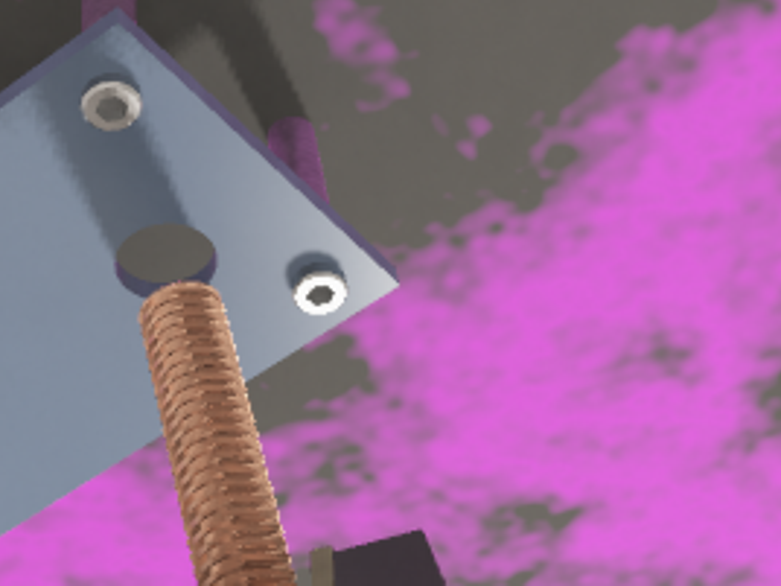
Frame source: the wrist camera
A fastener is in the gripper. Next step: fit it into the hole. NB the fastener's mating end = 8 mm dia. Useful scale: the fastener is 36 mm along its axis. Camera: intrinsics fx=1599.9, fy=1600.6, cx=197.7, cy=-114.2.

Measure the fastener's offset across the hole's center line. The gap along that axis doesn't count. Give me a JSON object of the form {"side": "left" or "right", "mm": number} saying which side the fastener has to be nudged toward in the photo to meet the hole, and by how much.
{"side": "left", "mm": 0.9}
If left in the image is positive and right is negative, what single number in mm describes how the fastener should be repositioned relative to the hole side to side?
+0.9 mm
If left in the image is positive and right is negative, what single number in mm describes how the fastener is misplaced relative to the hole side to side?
-0.9 mm
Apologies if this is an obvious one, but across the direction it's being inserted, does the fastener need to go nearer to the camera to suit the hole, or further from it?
nearer
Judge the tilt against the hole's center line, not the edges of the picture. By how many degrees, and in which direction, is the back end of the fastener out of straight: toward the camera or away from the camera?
9.1°, away from the camera
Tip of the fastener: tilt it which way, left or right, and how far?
7.5° to the right
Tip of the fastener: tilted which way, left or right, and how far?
7.5° to the left
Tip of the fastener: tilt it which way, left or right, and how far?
7.5° to the right
